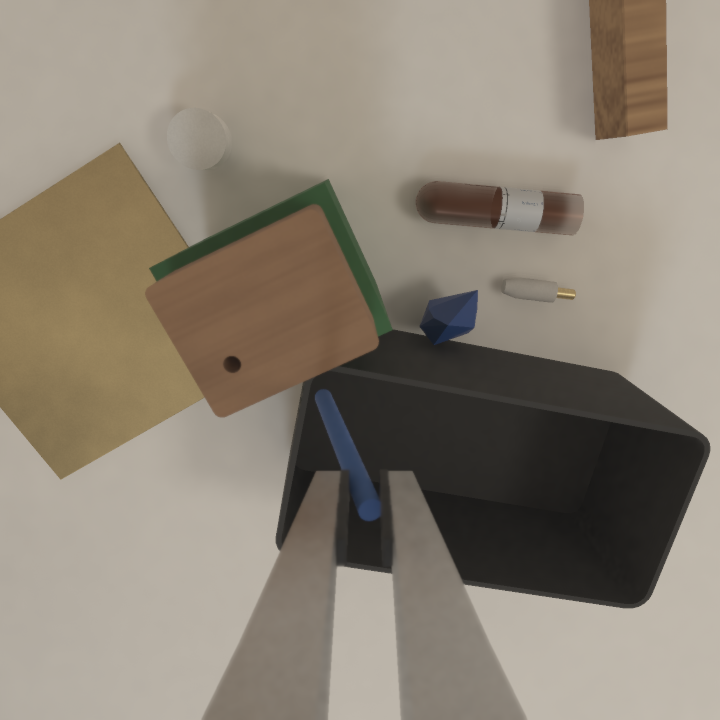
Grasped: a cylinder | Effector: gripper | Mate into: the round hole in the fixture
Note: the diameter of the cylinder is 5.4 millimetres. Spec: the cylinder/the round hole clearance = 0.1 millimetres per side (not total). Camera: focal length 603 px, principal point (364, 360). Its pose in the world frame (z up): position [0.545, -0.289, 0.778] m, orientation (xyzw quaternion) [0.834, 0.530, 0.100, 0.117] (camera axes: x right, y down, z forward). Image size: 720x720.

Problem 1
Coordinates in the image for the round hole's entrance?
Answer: (232, 364)
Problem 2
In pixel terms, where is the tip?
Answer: (323, 397)
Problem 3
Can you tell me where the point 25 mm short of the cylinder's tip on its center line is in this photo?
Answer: (336, 429)
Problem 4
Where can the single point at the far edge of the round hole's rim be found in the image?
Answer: (230, 372)
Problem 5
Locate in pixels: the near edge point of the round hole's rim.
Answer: (234, 356)
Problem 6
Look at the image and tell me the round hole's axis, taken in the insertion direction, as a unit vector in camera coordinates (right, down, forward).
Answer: [-0.04, -0.30, 0.95]
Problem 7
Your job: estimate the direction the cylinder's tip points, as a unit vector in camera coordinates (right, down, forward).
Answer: [-0.22, -0.31, 0.93]
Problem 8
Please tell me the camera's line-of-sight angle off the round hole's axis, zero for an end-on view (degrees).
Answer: 20.3
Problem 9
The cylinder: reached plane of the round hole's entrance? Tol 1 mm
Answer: Yes
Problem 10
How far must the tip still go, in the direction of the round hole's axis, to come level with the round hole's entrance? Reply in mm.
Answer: 0.6 mm
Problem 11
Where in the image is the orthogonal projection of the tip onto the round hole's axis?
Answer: (231, 365)
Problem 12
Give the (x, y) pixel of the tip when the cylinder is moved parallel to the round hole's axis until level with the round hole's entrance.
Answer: (323, 396)
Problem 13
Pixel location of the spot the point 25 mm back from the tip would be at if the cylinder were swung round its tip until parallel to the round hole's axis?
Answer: (321, 429)
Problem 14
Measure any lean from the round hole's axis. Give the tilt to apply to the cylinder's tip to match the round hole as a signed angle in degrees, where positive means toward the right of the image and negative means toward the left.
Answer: +9.8°
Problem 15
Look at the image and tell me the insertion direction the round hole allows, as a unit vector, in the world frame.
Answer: [0.00, 0.00, -1.00]
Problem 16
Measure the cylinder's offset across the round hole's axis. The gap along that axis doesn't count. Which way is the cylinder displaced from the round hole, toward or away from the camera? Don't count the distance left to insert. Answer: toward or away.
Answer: away
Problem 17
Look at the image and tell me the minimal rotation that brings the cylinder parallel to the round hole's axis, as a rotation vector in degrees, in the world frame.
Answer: [9, -5, 0]
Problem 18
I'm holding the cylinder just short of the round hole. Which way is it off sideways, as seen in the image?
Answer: Right.
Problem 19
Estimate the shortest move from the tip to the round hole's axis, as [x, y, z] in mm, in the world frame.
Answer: [-21.9, -20.9, 0.0]
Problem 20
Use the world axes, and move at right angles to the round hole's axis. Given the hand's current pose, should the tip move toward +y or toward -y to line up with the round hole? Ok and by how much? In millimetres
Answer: 20.9 mm -y
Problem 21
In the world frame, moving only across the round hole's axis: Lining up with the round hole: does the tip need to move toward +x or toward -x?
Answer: -x
